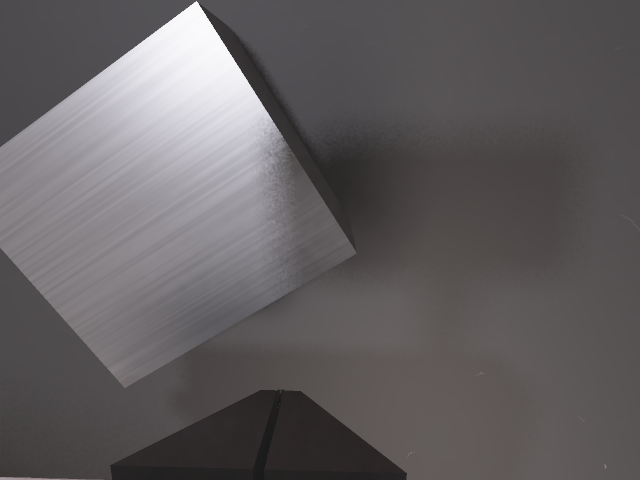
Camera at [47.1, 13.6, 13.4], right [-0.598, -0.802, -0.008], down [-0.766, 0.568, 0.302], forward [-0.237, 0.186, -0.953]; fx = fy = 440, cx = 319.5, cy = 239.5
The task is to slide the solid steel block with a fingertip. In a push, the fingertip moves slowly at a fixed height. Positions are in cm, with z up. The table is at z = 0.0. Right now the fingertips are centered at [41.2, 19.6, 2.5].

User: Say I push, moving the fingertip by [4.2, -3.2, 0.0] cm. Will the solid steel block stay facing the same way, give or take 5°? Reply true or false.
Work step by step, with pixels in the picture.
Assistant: The push goes from [280, 398] to [276, 225].
In the picture, it goes mostly up.
The center of mass is at [177, 205]. Projected to the push's height, it's at [167, 212].
The push's line passes right of the center of mass.
Pushing up, right of the center of mass, turns it counterclockwise.
Answer: false
